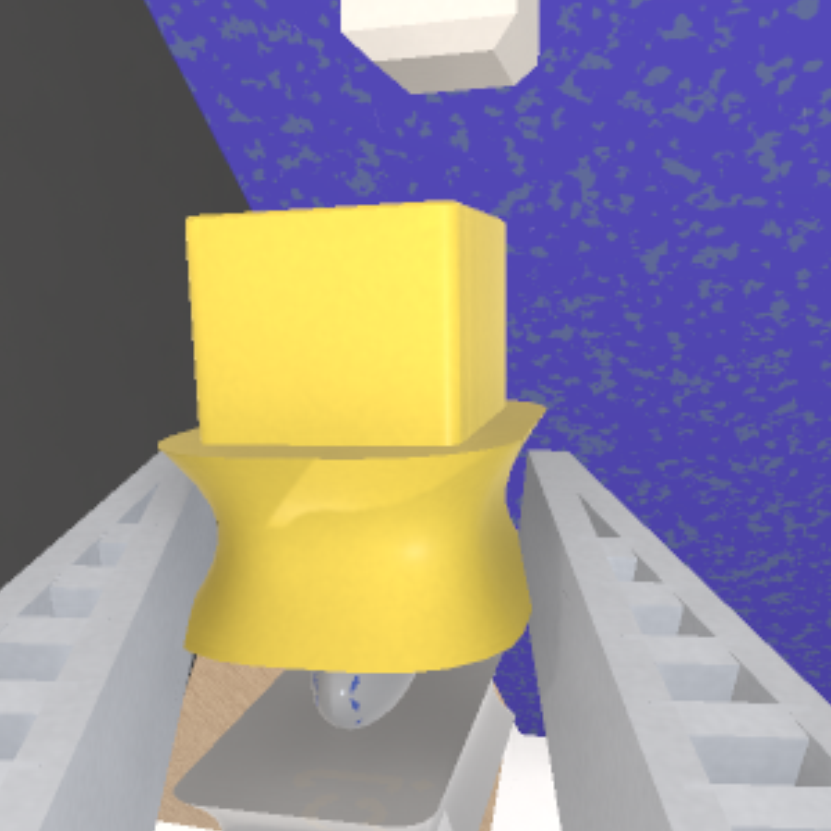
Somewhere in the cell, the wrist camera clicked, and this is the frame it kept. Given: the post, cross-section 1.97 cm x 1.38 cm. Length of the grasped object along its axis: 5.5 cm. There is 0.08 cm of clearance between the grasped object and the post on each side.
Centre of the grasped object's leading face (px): (360, 218)
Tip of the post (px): (448, 74)
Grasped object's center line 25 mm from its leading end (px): (369, 500)
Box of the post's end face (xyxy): [372, 50, 514, 94]
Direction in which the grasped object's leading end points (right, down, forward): [-0.04, -0.97, -0.22]
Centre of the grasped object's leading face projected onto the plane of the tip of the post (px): (355, 71)
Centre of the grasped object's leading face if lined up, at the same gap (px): (450, 217)

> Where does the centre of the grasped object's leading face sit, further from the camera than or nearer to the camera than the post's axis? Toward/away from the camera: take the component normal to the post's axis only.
Nearer

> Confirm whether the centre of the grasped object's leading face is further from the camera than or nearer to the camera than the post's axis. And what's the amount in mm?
3 mm nearer

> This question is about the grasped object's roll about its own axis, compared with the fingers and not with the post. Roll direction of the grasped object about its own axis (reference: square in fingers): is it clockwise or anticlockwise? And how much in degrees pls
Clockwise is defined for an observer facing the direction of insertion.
14.8 degrees anticlockwise

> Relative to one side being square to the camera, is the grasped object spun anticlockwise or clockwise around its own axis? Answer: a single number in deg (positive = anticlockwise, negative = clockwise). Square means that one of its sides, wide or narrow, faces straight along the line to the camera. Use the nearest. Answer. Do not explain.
15.4
